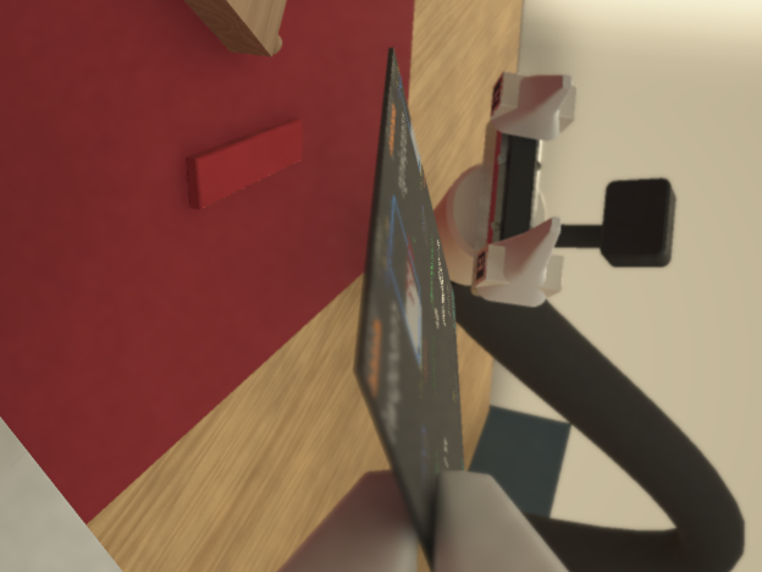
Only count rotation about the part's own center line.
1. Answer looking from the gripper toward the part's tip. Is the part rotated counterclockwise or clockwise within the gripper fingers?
counterclockwise
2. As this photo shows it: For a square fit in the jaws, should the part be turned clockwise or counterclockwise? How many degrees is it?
clockwise, 13.5 degrees
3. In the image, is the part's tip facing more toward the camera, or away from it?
away
